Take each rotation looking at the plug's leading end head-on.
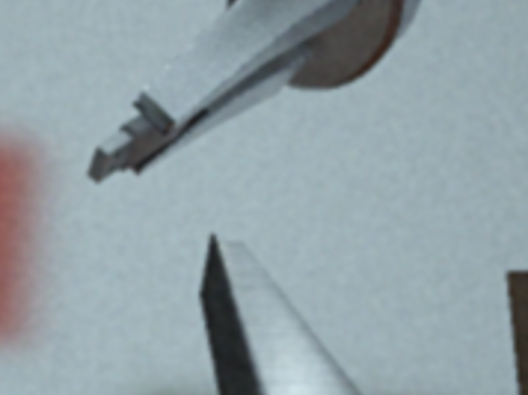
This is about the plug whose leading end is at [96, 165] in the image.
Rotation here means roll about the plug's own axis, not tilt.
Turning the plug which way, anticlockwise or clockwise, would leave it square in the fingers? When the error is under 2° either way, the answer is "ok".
Clockwise
